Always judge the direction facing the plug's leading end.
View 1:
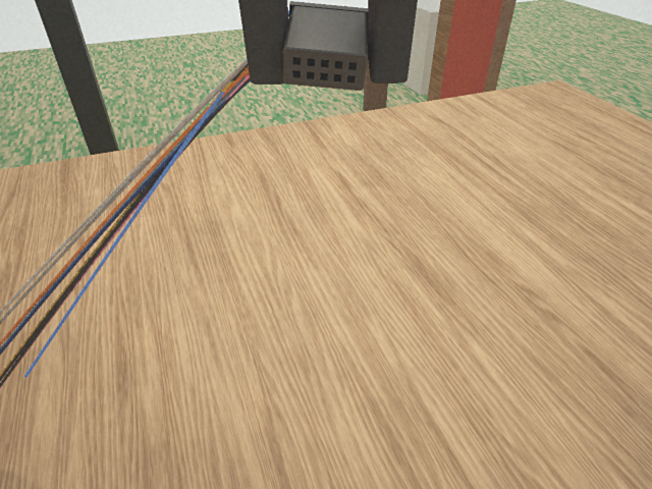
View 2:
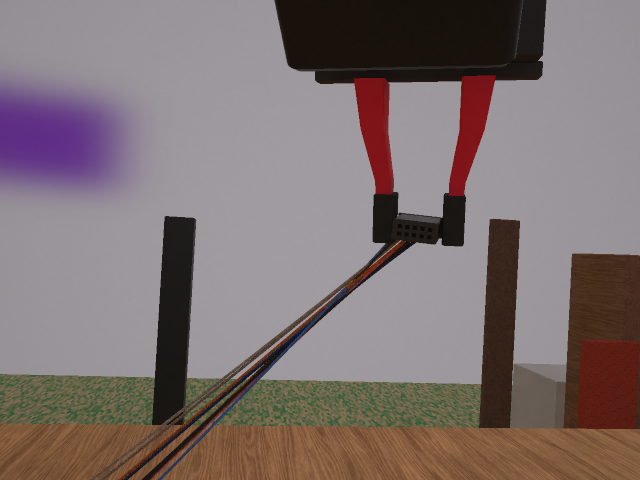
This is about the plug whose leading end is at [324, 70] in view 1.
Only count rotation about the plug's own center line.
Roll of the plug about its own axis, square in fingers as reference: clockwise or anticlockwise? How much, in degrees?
5° clockwise
